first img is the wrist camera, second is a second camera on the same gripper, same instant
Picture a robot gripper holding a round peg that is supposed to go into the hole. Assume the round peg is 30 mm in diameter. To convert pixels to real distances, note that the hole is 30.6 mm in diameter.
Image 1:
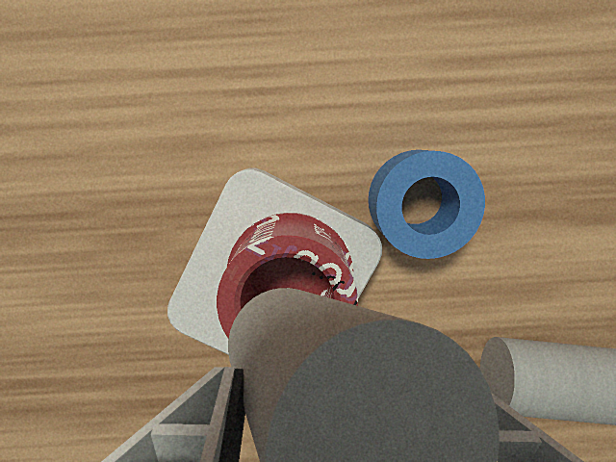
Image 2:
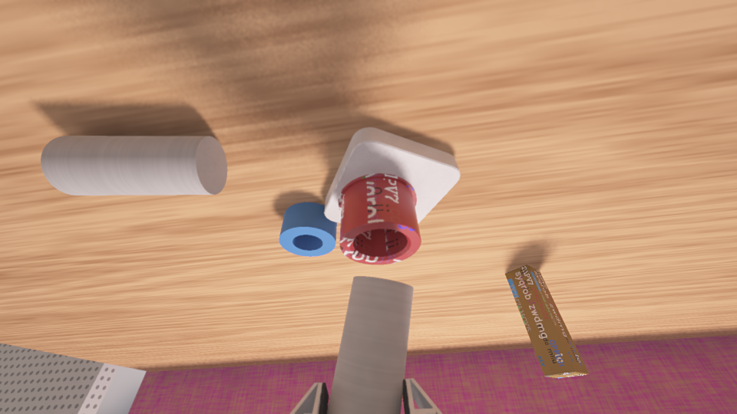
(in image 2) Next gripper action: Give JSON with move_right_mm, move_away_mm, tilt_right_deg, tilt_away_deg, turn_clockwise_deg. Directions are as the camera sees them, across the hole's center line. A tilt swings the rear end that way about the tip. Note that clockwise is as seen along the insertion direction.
{"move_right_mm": -0.1, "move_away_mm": 2.5, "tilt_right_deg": 13, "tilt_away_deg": -16, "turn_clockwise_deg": 0}
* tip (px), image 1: (284, 343)
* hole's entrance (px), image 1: (287, 304)
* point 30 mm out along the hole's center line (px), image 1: (283, 347)
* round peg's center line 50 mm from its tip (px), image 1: (341, 399)
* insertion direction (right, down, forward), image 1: [-0.01, -0.20, 0.98]
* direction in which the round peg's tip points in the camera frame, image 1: [-0.24, 0.07, 0.97]
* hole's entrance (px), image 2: (380, 246)
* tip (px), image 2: (383, 283)
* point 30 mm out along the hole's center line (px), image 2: (384, 299)
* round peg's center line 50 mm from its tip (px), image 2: (364, 403)
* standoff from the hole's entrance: 22.5 mm
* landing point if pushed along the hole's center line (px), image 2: (380, 243)
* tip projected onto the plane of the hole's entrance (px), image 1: (287, 312)
